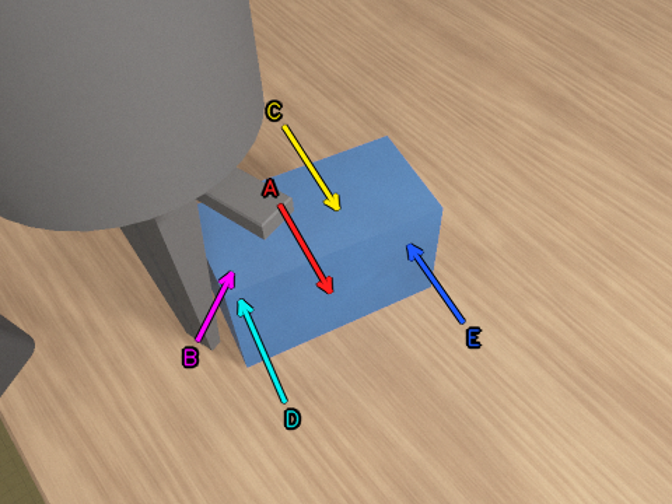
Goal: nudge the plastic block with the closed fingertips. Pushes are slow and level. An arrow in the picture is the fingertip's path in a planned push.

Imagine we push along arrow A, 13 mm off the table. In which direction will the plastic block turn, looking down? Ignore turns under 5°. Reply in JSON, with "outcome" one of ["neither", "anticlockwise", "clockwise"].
{"outcome": "neither"}
